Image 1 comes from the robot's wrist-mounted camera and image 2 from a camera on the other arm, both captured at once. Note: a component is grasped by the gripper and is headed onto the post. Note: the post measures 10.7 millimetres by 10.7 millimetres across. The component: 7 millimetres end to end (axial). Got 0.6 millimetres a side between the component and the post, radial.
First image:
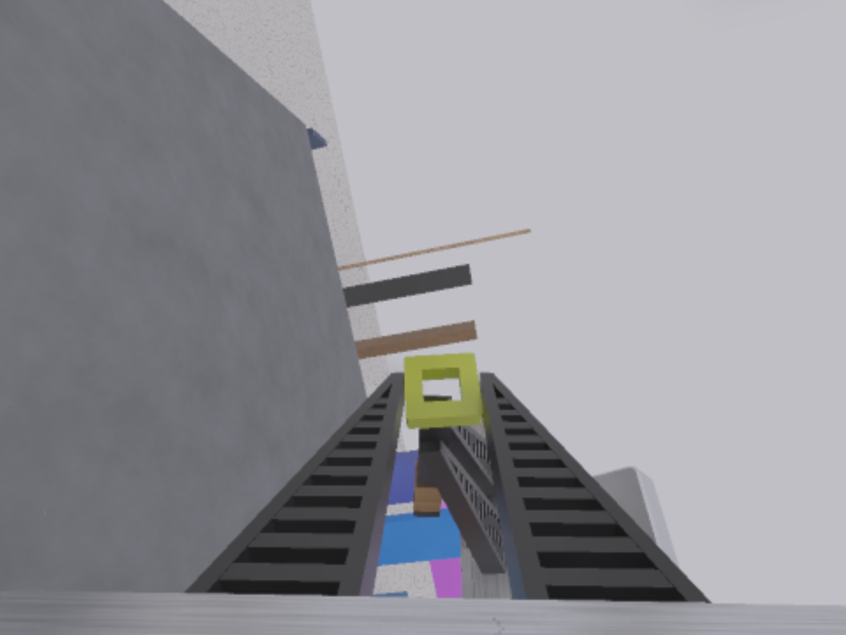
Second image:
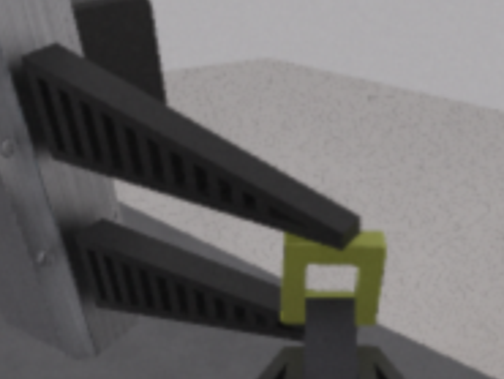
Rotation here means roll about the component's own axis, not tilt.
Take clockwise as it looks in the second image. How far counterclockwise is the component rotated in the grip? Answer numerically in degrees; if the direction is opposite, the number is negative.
-4.2

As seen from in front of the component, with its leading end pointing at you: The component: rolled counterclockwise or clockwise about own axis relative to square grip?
Clockwise

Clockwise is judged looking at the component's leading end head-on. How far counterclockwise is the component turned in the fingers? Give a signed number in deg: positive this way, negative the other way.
-4.2

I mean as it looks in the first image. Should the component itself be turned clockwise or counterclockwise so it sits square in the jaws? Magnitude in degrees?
4.2° clockwise
